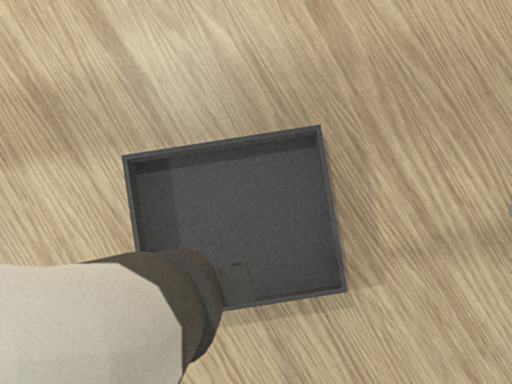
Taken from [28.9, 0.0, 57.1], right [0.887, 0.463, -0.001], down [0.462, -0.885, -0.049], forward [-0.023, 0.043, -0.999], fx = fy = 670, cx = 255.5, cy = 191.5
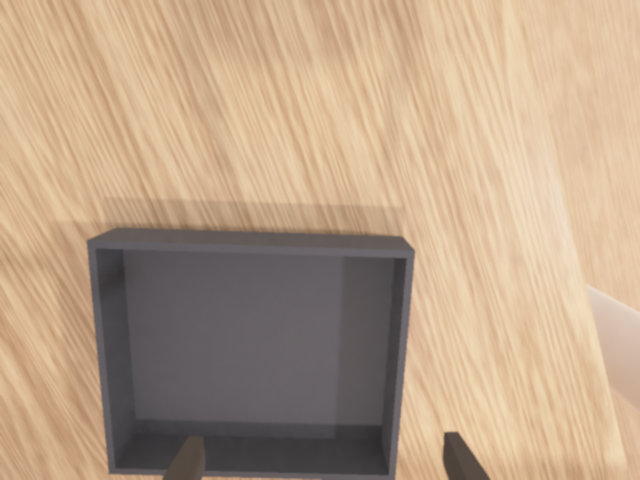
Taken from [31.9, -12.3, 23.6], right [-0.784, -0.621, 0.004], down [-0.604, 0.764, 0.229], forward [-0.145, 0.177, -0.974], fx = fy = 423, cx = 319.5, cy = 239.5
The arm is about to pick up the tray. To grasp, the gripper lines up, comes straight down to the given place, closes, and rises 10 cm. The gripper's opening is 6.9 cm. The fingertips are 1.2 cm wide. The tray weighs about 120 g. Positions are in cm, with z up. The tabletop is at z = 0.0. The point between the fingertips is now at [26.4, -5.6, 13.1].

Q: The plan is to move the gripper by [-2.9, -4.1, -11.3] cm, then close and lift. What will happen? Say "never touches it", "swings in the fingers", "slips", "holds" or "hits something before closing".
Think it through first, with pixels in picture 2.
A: Open fingertips: [345, 279] and [473, 277]
Their height above the table: 1.9 cm
Way in: clear.
The fingers overlap it by 1.4 cm from their tips.
Width at the pads: 0.4 cm
Once gripped, the pads press on it head-on.
Weight: about 120 g
Center of mass: [257, 349], 9.4 cm horizontally from the middle of where it's gripped
The pads can hold that.
Answer: holds
